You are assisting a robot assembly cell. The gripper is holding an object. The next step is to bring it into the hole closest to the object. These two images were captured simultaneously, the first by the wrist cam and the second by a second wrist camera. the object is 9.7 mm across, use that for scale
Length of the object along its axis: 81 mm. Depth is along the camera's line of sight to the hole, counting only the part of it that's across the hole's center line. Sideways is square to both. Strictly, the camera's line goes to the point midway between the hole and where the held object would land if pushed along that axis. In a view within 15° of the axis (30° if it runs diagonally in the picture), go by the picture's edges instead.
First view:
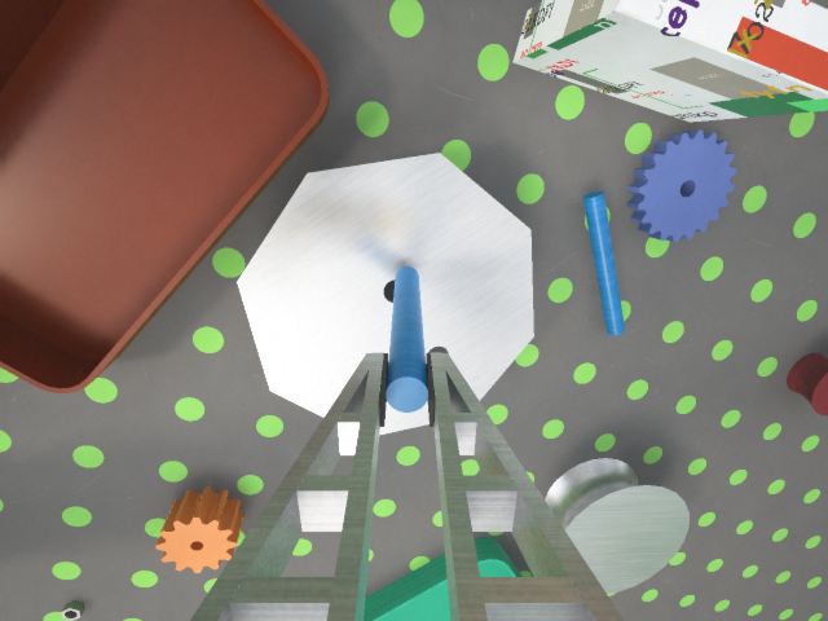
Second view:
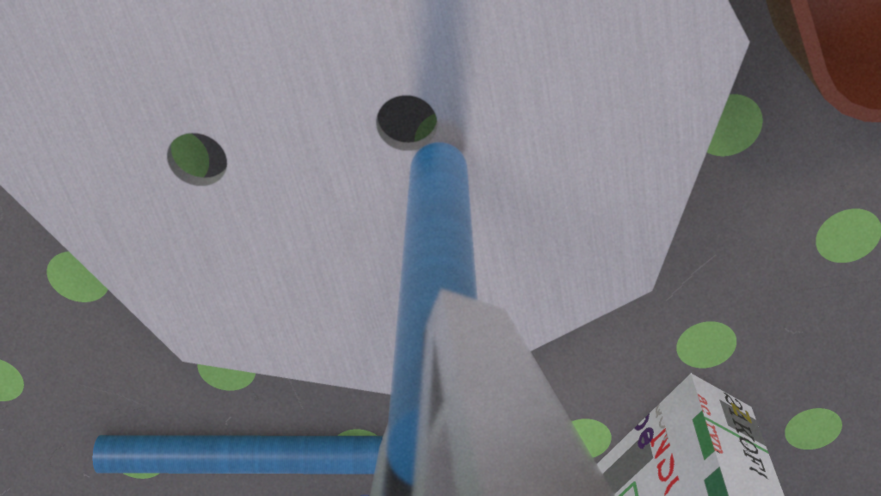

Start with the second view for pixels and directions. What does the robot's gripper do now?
Tilt the object's rear end 9.7° further from the camera, pivoting on its leading end. Move the object 6 mm to the left and 6 mm nearer to the camera. Then slide it straight in.
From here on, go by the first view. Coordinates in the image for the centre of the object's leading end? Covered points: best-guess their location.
[407, 277]
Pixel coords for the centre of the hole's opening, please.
[395, 291]
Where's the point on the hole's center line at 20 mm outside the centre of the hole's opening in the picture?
[403, 308]
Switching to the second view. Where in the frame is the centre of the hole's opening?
[406, 123]
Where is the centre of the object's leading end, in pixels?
[438, 169]
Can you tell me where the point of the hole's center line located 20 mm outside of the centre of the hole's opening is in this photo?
[401, 180]
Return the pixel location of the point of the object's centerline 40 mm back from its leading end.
[438, 267]
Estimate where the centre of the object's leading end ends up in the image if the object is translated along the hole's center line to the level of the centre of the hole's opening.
[439, 155]
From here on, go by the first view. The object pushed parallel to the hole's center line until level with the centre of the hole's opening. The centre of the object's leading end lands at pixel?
[405, 274]
